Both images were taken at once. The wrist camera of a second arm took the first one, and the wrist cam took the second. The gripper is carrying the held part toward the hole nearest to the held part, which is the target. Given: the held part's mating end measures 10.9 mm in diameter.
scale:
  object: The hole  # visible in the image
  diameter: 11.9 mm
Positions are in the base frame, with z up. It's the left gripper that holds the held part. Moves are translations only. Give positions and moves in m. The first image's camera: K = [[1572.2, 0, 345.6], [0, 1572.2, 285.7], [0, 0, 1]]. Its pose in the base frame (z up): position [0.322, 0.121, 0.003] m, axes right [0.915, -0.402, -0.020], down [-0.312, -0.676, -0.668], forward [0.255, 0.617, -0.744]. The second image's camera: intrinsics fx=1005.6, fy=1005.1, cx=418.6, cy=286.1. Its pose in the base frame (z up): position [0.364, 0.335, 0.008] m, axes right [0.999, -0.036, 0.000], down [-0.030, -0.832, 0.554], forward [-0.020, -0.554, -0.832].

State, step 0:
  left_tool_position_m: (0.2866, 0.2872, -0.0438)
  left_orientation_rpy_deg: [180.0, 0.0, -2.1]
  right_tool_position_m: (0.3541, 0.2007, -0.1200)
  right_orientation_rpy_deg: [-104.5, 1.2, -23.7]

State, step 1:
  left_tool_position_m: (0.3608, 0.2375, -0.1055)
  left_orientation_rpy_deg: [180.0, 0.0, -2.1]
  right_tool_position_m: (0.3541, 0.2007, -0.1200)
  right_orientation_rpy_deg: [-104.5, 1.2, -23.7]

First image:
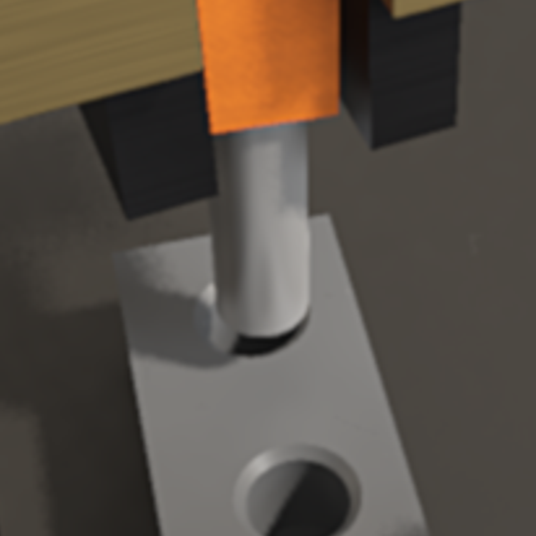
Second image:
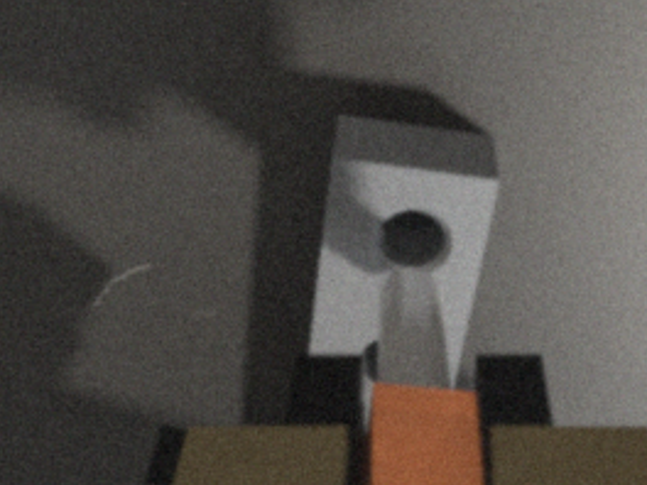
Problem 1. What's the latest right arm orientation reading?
[-104.5, 1.2, -23.7]
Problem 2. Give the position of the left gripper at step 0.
(0.2866, 0.2872, -0.0438)
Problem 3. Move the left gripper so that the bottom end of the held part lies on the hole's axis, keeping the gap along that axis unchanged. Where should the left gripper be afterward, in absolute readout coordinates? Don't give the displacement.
(0.3612, 0.2431, -0.1055)
